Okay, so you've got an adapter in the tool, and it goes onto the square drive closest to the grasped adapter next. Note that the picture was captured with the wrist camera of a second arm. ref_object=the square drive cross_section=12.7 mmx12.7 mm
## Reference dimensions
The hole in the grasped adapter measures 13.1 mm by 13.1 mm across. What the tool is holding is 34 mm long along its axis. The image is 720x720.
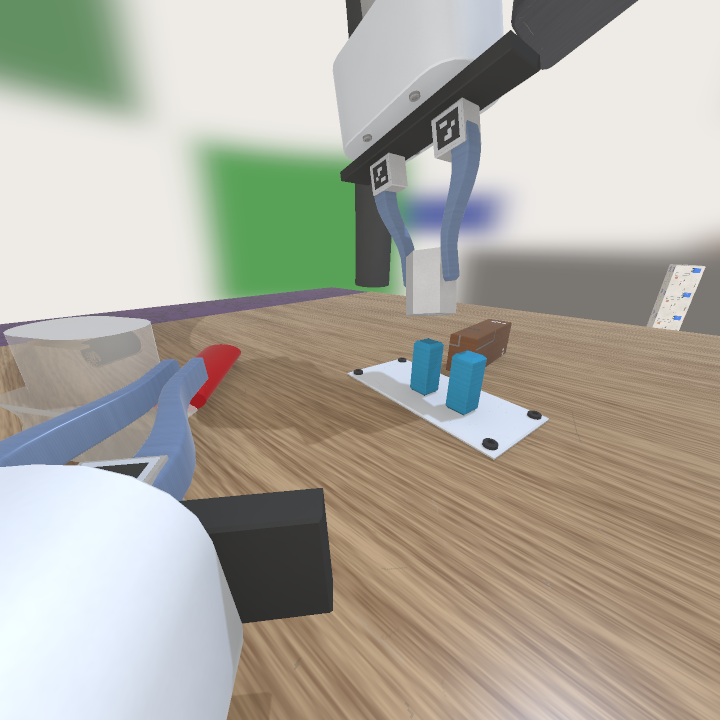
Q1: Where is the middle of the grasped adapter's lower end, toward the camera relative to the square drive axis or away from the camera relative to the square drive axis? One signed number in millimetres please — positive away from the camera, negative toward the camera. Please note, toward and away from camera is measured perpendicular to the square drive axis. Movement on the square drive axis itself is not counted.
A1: 5.8
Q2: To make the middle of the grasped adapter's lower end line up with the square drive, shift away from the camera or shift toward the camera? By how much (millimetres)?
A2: Toward, 5.8 mm
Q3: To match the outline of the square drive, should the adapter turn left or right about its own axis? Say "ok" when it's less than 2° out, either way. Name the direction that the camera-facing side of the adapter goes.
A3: ok
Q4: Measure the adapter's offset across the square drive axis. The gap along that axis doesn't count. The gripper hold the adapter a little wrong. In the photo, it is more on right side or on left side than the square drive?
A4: Left side
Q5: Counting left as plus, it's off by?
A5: 1.0 mm
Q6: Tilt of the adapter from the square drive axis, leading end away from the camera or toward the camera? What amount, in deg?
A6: Toward, 15°
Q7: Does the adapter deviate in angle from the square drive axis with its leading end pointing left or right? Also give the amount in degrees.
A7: Right, 6°
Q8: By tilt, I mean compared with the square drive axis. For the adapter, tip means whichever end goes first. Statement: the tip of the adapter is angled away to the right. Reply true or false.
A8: true
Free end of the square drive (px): [429, 341]
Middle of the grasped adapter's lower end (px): [430, 314]
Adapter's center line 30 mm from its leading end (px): [430, 262]
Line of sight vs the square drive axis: 74°
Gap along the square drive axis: 14.4 mm
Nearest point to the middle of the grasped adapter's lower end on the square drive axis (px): [431, 316]
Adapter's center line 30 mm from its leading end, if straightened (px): [436, 260]
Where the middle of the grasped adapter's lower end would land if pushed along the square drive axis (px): [427, 338]
